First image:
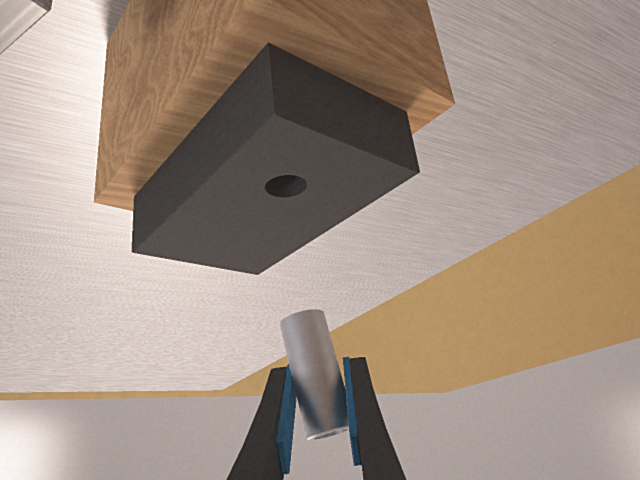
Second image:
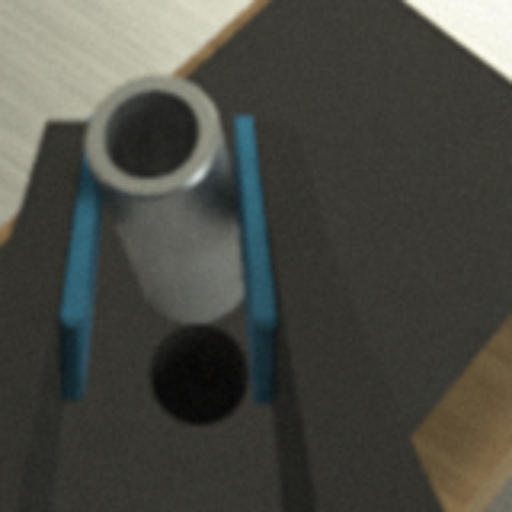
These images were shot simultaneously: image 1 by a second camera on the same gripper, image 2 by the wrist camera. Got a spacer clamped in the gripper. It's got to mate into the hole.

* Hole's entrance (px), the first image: (286, 186)
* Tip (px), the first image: (301, 318)
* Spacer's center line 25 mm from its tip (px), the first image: (329, 426)
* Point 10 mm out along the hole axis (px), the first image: (289, 219)
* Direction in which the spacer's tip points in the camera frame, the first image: [-0.25, -0.87, 0.43]
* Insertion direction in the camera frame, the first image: [-0.11, -0.90, 0.42]
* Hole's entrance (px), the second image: (199, 373)
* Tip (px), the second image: (195, 265)
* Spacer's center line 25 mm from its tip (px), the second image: (154, 143)
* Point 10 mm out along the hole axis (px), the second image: (201, 342)
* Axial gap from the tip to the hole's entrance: 38 mm
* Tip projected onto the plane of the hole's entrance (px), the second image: (190, 401)
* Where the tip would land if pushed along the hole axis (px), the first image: (288, 180)
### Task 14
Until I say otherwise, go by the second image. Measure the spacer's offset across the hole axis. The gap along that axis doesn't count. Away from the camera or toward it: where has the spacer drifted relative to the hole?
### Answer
Toward it
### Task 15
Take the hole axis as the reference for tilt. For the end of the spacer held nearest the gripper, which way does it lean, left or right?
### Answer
left
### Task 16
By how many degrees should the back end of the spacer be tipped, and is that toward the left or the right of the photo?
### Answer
8.6°, toward the right.
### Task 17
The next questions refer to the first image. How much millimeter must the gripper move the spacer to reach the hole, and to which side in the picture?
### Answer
1 mm to the left
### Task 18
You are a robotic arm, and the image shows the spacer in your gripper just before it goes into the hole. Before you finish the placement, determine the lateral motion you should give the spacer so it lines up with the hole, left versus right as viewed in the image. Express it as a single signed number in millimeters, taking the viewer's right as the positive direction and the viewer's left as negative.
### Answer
-1 mm
